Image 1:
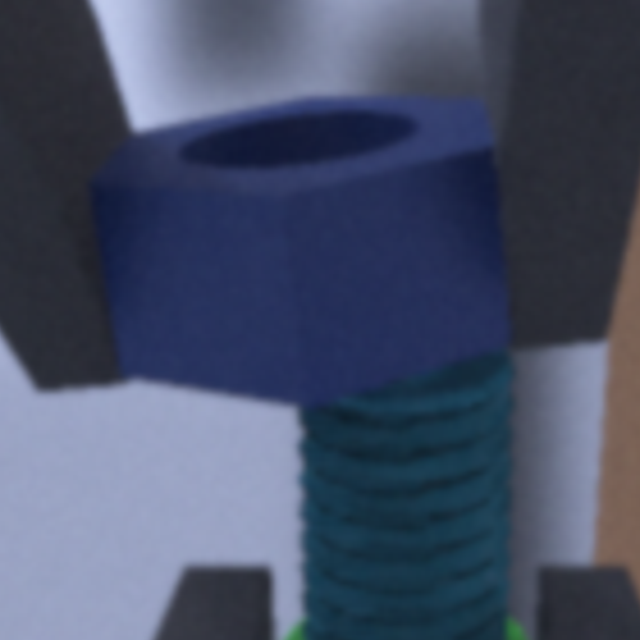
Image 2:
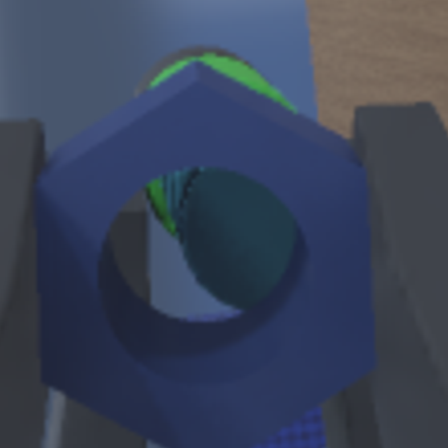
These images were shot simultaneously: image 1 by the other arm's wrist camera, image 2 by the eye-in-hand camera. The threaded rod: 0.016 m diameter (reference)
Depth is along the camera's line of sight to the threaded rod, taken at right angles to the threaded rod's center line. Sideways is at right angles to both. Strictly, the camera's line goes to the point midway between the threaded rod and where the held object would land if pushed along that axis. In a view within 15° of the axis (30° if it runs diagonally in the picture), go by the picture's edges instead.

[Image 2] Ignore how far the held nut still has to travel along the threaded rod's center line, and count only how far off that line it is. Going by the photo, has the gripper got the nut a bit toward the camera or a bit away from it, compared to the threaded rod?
A bit toward the camera, 3 mm.

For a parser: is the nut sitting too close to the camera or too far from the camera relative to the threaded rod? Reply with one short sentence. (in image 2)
It is too close to the camera.

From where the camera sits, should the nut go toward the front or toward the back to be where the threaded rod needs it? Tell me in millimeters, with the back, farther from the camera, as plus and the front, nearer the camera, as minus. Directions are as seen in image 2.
+3 mm

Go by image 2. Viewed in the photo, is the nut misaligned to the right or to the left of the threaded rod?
Left

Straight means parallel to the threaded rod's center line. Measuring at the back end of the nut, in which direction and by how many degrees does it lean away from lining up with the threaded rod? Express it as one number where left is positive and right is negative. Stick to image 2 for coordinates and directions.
+5°

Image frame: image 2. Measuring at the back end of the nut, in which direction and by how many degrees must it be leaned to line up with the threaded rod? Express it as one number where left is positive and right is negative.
-5°

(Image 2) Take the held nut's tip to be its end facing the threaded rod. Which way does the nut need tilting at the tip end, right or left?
Left
